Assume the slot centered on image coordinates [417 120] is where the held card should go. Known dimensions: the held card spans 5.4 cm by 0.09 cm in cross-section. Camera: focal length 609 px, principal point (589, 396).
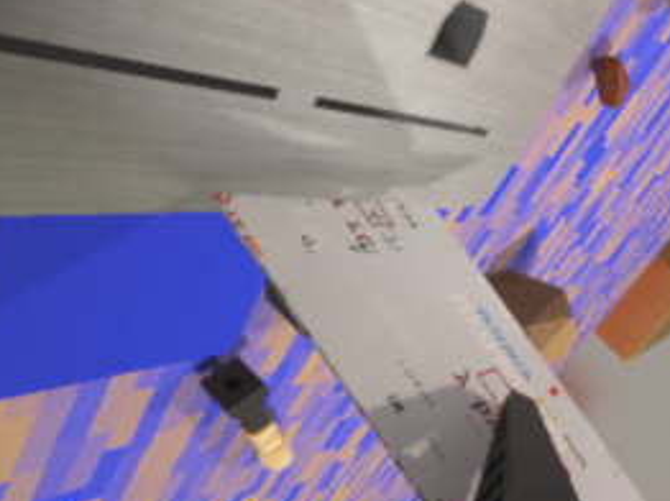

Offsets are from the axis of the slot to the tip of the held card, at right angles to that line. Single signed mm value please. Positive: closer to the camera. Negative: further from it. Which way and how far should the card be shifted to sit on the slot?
-6.3
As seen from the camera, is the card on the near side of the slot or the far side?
near
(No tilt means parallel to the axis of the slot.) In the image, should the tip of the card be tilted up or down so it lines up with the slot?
down
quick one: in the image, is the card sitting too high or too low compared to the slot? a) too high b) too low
b
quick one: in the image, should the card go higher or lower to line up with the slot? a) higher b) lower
a
